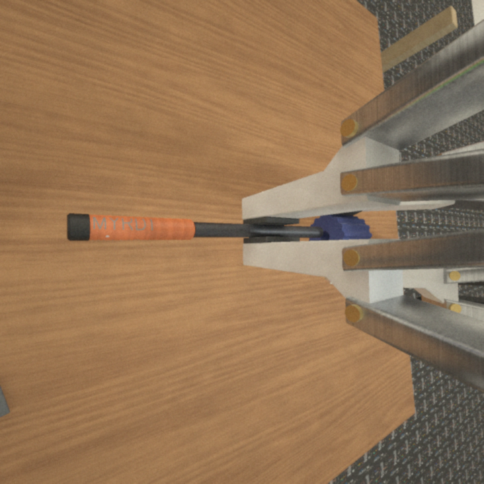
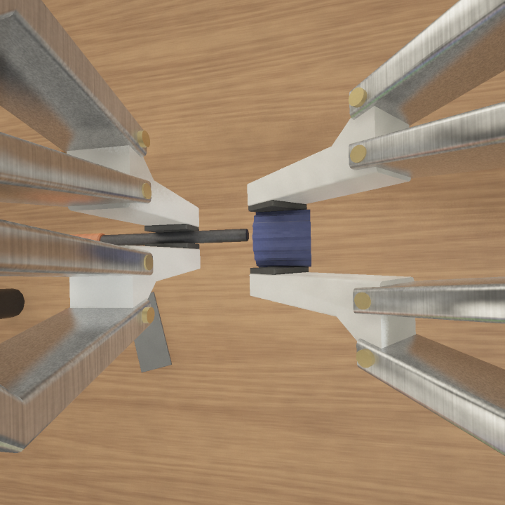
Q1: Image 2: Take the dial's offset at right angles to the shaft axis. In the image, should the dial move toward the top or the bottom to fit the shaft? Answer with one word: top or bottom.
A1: top
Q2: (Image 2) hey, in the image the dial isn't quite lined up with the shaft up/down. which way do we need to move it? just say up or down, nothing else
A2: up
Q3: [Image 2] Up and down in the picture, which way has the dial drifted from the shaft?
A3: Down
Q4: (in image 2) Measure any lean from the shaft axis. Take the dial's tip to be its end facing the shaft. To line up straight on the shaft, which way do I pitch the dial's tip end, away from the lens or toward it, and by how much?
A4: Toward the lens, 2°
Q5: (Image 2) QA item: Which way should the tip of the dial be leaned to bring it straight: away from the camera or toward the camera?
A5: The tip should be leaned 2° toward the camera.
